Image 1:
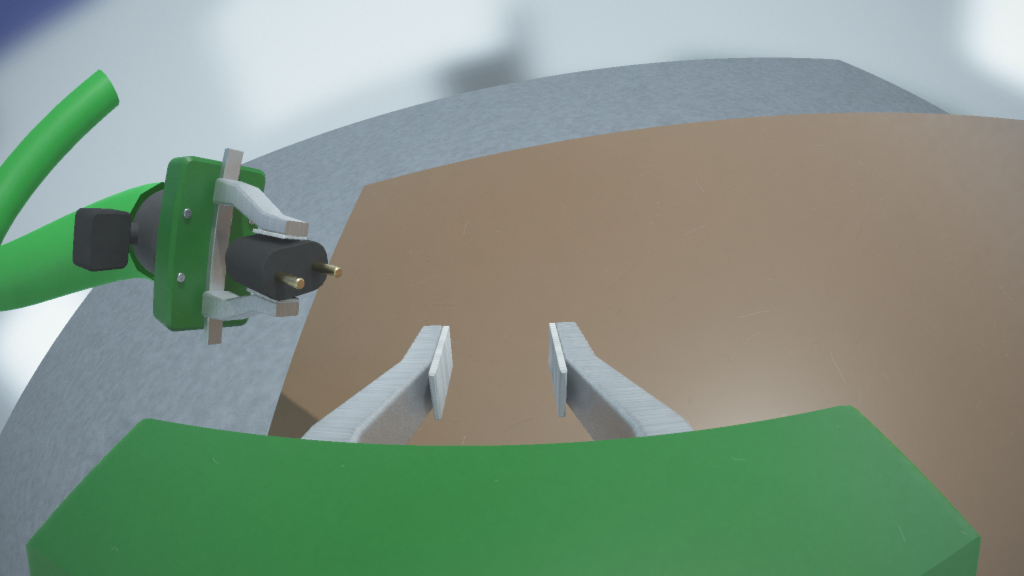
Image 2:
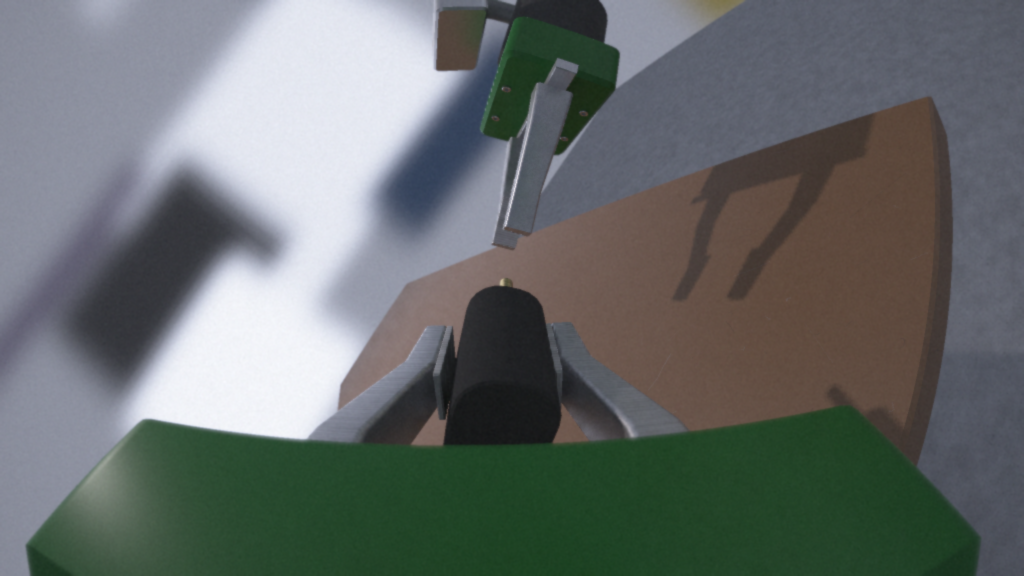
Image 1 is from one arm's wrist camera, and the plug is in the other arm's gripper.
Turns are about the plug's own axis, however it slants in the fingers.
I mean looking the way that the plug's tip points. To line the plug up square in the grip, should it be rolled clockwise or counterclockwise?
counterclockwise
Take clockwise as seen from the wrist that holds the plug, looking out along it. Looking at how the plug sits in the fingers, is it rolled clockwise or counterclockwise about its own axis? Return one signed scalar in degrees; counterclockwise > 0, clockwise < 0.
-15.0
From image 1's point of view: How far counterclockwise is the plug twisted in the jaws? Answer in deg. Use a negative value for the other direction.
15.0
